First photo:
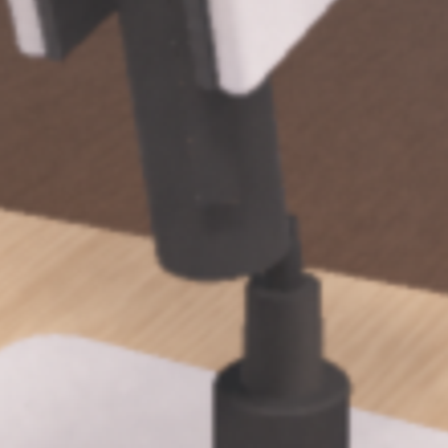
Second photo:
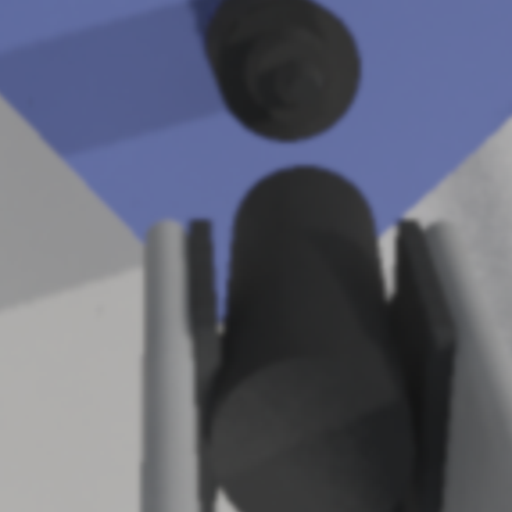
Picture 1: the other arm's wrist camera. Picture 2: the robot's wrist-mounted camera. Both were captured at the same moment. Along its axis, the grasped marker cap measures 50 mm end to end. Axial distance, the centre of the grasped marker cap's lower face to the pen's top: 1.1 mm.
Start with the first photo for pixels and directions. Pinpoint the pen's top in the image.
(284, 217)

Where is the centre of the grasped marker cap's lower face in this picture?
(223, 251)

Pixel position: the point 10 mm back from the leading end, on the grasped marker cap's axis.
(212, 168)

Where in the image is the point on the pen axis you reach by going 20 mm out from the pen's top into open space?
(287, 51)

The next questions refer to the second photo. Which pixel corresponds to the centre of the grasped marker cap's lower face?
(303, 233)

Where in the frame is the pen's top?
(305, 90)

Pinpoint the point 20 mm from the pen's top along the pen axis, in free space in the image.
(325, 115)

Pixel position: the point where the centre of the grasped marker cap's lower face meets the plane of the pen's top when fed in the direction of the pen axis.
(302, 231)

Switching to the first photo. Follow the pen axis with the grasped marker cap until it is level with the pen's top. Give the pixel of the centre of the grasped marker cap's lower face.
(223, 260)

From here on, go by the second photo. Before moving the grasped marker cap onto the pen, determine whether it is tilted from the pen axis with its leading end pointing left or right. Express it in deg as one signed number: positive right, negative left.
4

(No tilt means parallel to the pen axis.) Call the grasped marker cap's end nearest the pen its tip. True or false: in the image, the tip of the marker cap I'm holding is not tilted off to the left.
True

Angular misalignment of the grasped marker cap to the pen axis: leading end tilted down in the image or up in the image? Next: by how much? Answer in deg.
7° up

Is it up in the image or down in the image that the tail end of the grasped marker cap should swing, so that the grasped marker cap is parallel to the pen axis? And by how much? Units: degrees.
7° up

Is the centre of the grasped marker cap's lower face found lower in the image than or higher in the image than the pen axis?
Lower

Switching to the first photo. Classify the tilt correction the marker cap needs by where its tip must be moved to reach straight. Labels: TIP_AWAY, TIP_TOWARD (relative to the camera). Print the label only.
TIP_TOWARD

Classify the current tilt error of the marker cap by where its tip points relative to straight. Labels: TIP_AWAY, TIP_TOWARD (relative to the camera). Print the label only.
TIP_AWAY
